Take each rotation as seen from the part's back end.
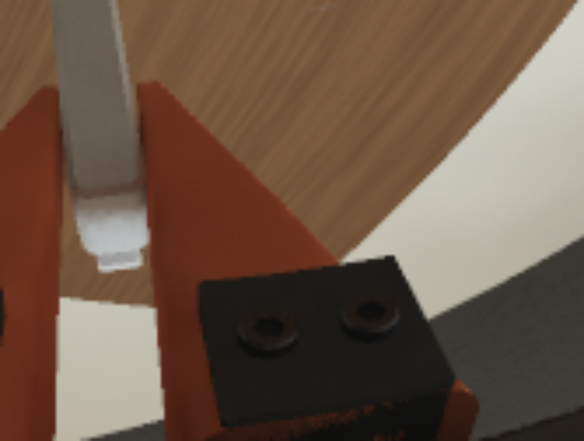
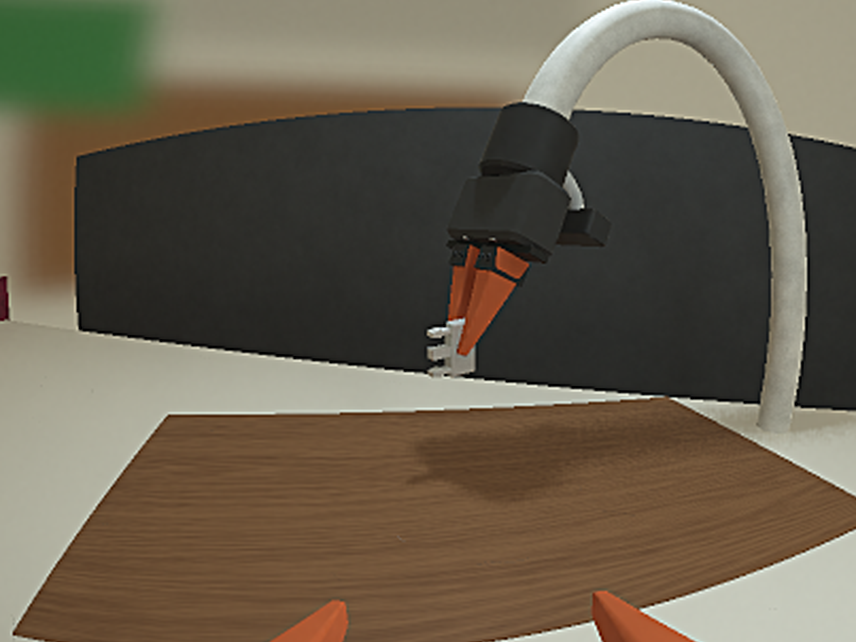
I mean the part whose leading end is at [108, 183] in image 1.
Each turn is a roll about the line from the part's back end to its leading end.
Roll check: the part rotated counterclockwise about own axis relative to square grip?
yes
